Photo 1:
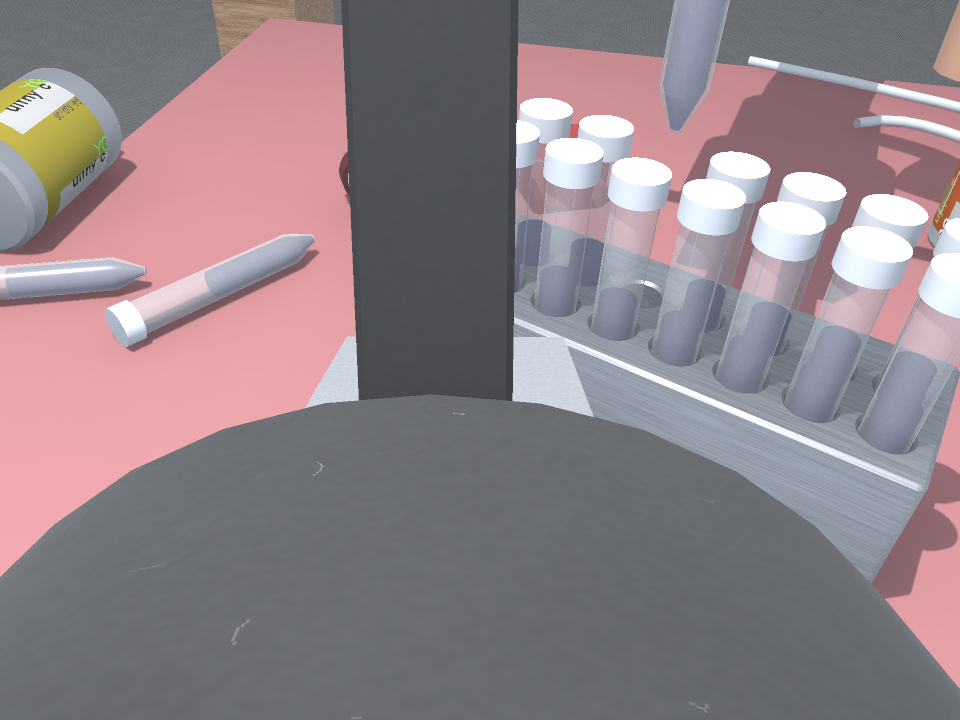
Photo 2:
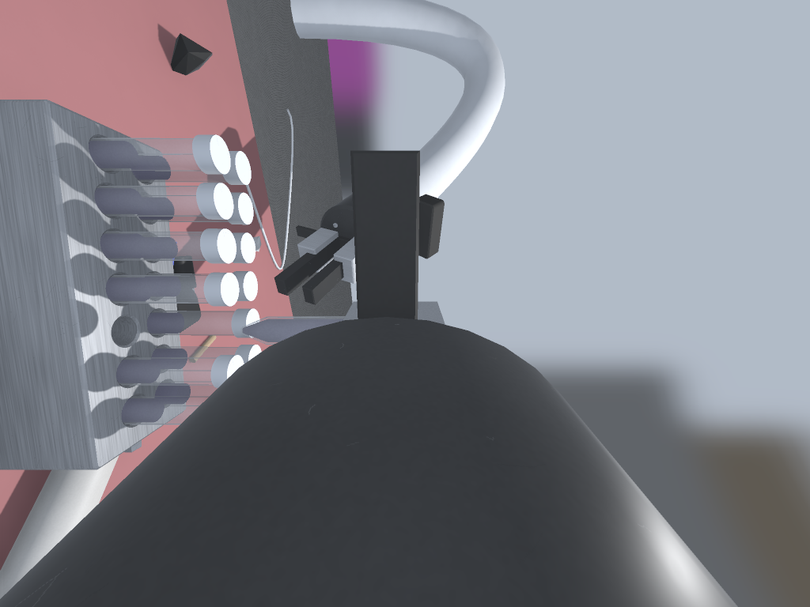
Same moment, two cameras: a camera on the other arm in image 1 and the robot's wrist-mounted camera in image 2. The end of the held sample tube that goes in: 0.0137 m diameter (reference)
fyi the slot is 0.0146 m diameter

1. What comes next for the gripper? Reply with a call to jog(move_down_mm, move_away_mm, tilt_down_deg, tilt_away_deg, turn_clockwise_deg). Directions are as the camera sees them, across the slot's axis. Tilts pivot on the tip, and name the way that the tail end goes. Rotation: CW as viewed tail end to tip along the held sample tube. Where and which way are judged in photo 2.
jog(0.3, -0.1, 0, 0, 0)
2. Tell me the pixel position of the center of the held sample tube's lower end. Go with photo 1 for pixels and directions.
(674, 131)
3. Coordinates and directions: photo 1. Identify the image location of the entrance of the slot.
(640, 293)
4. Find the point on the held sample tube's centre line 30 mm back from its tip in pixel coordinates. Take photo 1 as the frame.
(697, 23)
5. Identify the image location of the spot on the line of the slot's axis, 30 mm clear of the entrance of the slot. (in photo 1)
(656, 214)
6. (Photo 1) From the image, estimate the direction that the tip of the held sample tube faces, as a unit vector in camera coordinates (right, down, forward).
[-0.04, 0.77, 0.64]
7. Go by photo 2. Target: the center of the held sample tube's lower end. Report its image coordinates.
(242, 330)
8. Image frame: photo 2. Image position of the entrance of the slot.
(126, 330)
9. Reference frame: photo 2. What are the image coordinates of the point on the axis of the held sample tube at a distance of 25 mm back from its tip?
(292, 330)
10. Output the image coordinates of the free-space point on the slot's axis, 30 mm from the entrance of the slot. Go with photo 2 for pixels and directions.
(187, 331)
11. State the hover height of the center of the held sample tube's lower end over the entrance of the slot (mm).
57 mm
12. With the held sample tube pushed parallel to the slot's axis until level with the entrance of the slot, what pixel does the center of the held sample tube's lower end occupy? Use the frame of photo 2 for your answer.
(126, 330)
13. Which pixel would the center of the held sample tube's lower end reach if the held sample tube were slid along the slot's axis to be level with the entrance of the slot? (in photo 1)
(641, 294)
